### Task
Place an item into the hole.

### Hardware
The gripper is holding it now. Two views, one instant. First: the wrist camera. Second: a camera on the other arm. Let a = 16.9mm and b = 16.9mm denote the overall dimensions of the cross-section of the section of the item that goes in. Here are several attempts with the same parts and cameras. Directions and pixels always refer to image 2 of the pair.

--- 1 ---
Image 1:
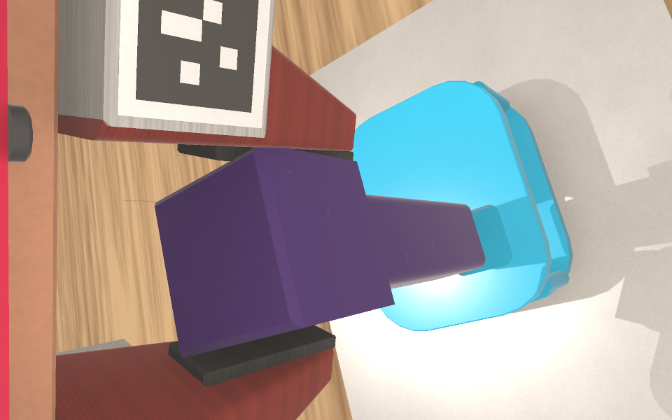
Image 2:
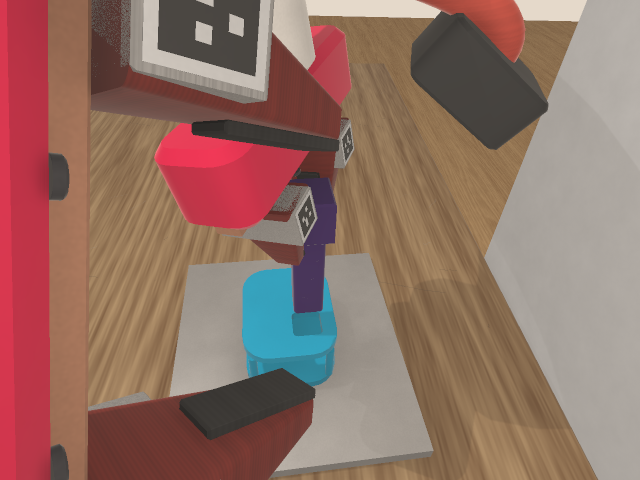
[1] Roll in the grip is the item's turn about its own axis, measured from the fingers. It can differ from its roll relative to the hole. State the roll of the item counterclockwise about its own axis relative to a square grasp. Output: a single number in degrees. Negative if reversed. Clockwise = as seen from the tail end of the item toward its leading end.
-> +28

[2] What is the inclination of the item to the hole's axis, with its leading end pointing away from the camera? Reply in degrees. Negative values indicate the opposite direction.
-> 0

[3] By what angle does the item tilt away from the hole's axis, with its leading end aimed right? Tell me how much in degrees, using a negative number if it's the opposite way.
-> 0
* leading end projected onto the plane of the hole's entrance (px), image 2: [306, 323]

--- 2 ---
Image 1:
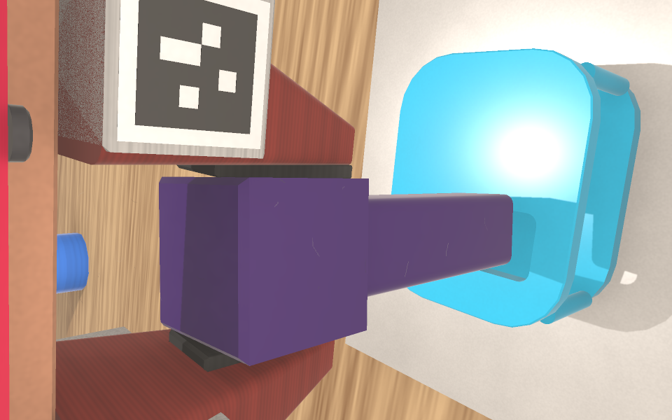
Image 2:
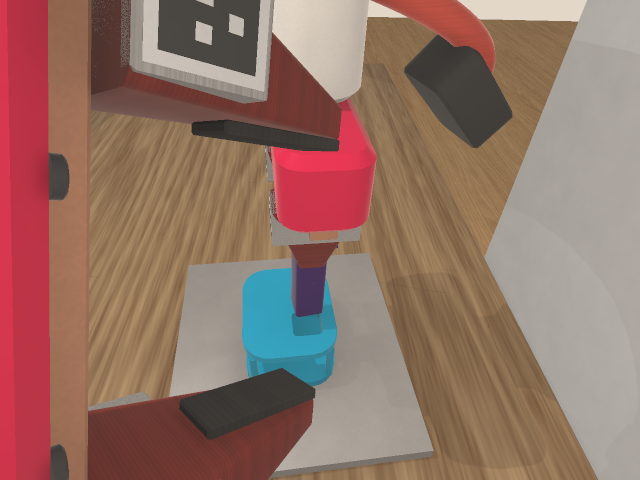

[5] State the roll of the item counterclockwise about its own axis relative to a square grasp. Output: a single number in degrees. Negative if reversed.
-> +7

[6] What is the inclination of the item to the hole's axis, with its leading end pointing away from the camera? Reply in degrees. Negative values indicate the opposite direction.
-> 0

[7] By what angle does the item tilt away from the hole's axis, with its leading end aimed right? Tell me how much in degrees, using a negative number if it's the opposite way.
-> -1
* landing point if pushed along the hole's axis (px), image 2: [306, 317]
